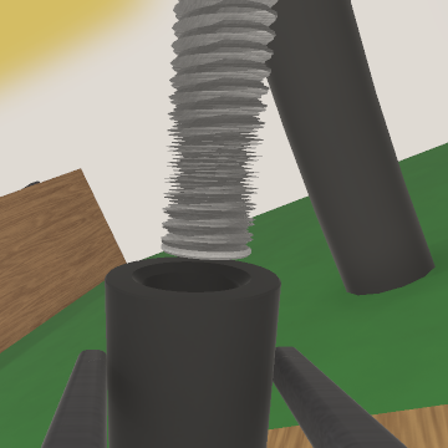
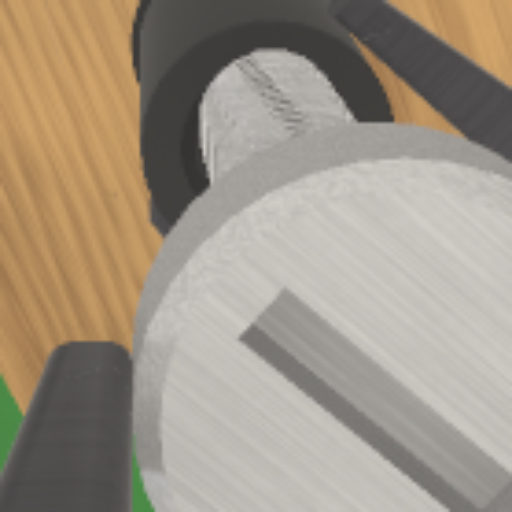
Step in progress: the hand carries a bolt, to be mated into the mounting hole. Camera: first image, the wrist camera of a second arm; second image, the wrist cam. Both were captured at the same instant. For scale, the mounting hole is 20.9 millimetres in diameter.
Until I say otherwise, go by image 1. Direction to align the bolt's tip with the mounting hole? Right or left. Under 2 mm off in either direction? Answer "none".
Left
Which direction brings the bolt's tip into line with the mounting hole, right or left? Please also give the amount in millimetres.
Left, 2.9 mm
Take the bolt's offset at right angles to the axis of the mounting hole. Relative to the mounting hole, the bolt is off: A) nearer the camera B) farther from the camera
B
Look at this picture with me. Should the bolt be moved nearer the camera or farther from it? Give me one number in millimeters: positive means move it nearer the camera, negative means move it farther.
+4.4 mm
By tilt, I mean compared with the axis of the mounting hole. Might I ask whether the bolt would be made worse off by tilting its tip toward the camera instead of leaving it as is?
Yes
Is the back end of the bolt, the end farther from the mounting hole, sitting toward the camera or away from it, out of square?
Away from it
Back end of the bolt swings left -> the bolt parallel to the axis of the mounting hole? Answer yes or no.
Yes
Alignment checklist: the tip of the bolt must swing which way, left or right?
right
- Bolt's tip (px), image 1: (205, 252)
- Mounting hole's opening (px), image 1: (190, 275)
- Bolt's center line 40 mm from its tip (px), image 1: (221, 50)
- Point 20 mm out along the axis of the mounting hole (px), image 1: (193, 178)
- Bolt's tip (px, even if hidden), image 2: (268, 119)
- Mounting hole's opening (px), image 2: (268, 147)
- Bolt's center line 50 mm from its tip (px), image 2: (313, 224)
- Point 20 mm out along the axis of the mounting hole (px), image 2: (281, 194)
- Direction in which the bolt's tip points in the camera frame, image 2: [-0.02, -0.25, 0.97]
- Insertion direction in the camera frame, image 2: [-0.01, -0.31, 0.95]
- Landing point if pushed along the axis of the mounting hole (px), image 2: (266, 111)
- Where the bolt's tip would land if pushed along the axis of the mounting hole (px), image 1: (204, 270)
